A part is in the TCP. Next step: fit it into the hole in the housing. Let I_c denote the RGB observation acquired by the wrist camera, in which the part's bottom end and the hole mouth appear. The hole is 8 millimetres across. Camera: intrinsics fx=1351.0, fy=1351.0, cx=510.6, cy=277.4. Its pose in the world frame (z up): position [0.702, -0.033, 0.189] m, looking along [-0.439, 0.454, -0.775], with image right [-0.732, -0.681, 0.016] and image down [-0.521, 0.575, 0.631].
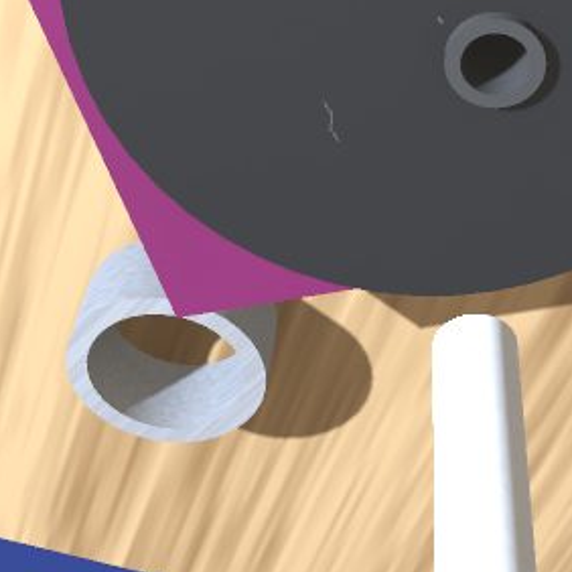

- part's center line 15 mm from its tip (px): [481, 471]
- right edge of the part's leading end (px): [517, 345]
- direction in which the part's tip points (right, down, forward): [-0.05, -0.63, 0.78]
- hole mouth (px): [495, 64]
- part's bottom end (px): [475, 346]
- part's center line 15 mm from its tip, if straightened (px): [474, 471]
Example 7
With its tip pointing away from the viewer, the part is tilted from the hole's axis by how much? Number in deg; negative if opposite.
0.1
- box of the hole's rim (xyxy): [460, 33, 530, 94]
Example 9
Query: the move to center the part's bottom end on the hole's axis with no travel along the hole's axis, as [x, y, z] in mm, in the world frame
[0.4, -3.5, 0.0]
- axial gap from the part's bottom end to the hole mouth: 44.4 mm
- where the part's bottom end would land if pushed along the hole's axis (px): [477, 86]
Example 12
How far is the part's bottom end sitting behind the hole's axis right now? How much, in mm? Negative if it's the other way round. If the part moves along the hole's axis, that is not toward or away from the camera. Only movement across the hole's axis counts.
2.8
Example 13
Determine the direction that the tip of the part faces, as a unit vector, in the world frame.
[0.03, 0.03, -1.00]
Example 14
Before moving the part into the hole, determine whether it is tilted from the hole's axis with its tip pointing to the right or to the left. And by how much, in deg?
2.1° left
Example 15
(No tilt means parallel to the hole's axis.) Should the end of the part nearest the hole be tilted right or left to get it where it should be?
right
